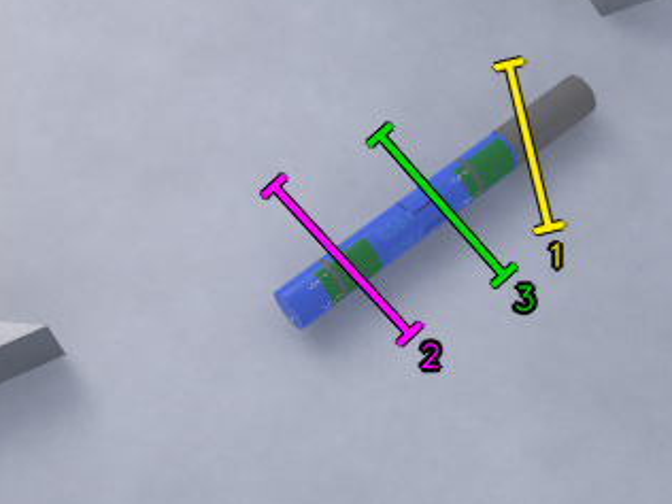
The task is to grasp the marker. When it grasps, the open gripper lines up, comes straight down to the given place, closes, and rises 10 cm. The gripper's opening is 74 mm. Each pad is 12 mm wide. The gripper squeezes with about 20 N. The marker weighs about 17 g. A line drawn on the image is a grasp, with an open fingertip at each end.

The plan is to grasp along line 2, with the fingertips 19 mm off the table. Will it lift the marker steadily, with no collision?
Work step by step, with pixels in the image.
Open fingertips: (274, 186) and (409, 333)
Way in: clear.
Between the pads: nothing. They close 3 mm short of it.
Answer: No
